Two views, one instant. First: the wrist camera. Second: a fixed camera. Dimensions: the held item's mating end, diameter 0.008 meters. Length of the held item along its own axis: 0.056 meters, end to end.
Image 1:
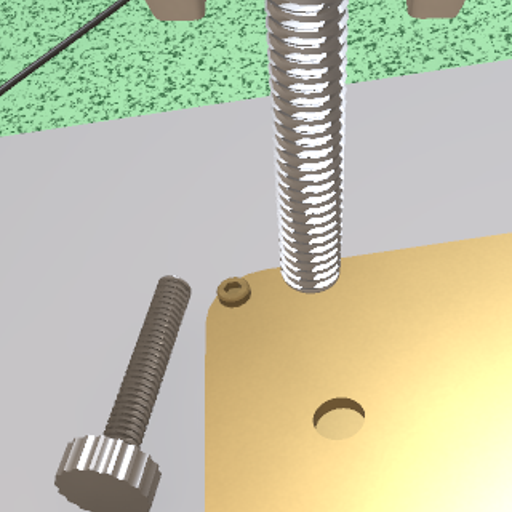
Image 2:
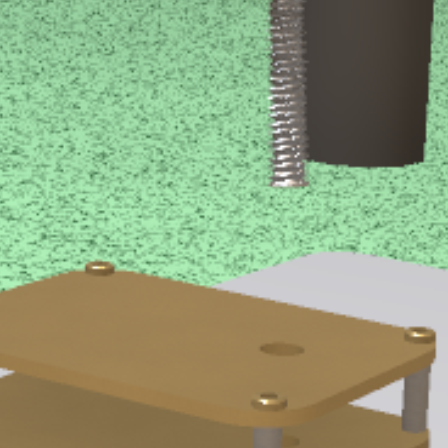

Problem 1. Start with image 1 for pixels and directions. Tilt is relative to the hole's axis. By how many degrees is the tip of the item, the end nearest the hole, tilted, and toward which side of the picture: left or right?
7° to the left

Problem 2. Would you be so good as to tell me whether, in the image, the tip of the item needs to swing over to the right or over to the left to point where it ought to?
It needs to swing 7° over to the right.

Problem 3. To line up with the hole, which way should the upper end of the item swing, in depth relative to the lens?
Away from the lens

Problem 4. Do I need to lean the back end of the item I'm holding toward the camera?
No.
